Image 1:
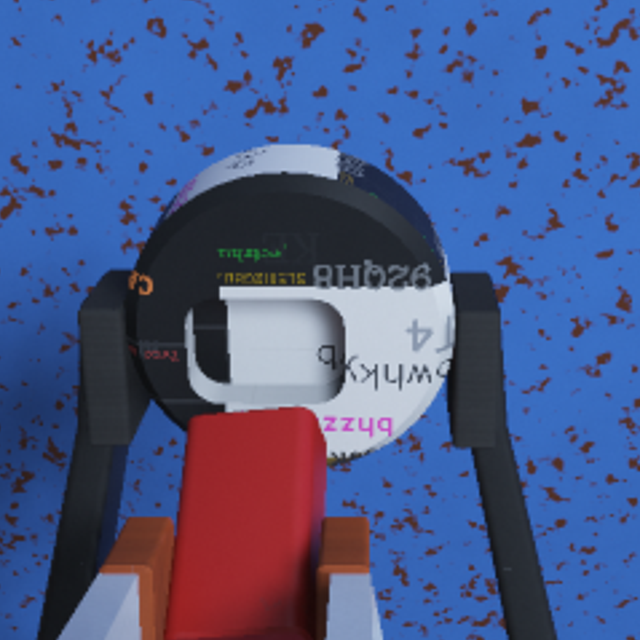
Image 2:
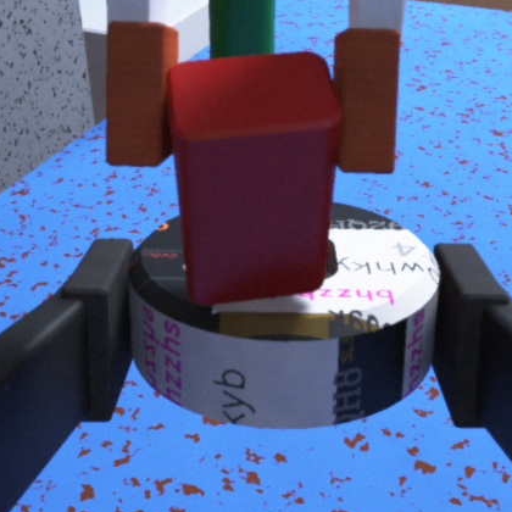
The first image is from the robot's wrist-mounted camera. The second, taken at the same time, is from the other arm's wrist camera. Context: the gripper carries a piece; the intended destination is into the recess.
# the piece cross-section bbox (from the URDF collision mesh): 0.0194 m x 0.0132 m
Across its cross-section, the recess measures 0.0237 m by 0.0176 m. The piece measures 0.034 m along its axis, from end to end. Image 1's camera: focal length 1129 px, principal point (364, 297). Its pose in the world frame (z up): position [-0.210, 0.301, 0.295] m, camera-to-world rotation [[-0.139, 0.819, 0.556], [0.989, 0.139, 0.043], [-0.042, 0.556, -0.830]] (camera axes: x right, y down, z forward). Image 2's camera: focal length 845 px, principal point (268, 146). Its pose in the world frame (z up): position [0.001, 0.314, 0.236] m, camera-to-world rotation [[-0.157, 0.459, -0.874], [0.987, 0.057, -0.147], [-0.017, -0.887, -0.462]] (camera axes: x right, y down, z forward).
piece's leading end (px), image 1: (258, 430)
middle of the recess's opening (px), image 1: (266, 352)
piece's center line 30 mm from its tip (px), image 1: (244, 624)
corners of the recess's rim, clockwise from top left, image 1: (183, 298), (345, 299), (345, 404), (190, 403)
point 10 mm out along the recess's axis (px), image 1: (259, 384)
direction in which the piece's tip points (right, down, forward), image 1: [0.01, -0.80, 0.61]
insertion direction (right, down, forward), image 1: [0.02, -0.41, 0.91]
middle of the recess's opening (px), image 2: (261, 255)
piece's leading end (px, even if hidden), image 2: (252, 262)
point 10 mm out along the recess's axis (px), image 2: (262, 195)
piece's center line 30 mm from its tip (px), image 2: (252, 113)
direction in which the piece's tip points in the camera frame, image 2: [-0.01, 0.69, 0.73]
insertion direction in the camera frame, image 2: [-0.01, 0.95, 0.31]
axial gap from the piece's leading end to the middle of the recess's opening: 4.0 mm
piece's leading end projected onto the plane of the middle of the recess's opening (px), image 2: (252, 288)
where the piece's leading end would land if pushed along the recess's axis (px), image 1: (261, 417)

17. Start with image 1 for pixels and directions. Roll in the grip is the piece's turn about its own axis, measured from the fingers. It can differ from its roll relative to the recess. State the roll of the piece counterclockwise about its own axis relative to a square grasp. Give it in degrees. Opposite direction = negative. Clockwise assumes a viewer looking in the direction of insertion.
10

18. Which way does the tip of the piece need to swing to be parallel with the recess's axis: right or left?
right

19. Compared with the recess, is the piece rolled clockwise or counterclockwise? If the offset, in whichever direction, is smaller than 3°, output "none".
counterclockwise

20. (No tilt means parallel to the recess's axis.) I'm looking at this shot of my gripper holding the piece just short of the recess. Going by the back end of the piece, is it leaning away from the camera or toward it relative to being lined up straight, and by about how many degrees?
Away from the camera, 28°

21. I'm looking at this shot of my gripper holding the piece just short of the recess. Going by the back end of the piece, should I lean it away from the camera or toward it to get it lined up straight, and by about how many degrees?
Toward the camera, 28°

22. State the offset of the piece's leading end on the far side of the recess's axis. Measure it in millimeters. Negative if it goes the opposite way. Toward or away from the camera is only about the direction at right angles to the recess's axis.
11.2

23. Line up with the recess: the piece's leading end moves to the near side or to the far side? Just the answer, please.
near side
